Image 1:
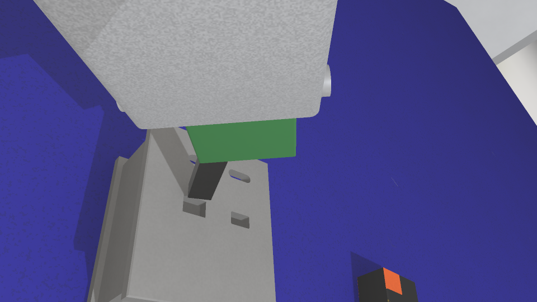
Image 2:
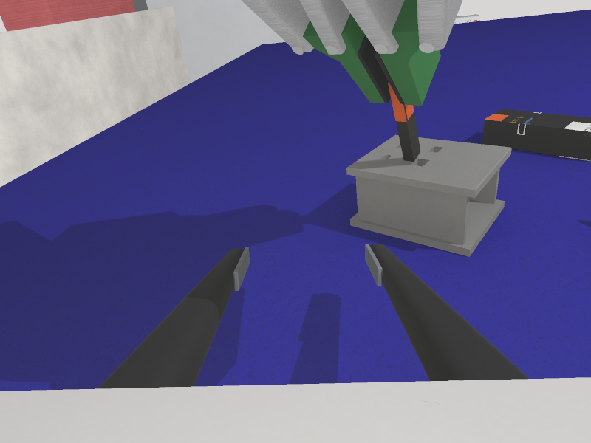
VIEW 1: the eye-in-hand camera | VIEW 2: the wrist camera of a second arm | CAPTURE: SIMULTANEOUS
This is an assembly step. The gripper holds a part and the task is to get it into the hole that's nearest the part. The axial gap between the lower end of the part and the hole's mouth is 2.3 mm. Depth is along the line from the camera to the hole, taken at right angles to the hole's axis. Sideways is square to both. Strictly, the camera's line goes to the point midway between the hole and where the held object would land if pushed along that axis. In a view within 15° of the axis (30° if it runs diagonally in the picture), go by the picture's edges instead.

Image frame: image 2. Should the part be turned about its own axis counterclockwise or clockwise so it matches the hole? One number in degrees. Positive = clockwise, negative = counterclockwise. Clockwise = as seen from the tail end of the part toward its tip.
0

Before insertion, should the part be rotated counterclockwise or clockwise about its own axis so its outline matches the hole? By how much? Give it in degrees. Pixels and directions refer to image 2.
0°

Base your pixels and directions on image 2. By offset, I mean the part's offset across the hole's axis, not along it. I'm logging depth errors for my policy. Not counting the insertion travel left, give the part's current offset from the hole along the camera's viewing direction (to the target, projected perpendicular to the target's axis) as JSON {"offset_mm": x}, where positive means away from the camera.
{"offset_mm": 2}

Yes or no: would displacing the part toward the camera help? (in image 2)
Yes

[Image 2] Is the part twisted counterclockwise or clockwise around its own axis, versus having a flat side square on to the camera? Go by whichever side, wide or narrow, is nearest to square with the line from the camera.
clockwise

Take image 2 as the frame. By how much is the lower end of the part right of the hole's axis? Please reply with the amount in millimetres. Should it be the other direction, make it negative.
-4

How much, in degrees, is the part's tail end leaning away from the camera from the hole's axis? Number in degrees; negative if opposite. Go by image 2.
-19

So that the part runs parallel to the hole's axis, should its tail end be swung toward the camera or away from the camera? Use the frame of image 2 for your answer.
away
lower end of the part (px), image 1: [199, 192]
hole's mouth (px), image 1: [194, 206]
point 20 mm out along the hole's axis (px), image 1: [231, 178]
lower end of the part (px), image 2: [412, 156]
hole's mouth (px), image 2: [420, 162]
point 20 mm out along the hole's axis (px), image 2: [421, 119]
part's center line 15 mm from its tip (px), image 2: [407, 129]
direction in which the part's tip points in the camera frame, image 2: [0.33, 0.66, 0.68]
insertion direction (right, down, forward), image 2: [0.12, 0.87, 0.48]
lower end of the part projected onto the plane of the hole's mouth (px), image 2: [412, 161]
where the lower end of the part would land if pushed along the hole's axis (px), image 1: [195, 195]

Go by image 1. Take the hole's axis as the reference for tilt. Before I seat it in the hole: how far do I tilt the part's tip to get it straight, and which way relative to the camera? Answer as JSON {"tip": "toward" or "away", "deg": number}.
{"tip": "toward", "deg": 14}

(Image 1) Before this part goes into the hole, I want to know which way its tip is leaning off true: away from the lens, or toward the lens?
Away from the lens

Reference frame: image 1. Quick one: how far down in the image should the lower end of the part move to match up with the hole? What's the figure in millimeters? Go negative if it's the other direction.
2

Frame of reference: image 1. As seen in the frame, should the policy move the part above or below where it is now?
Below
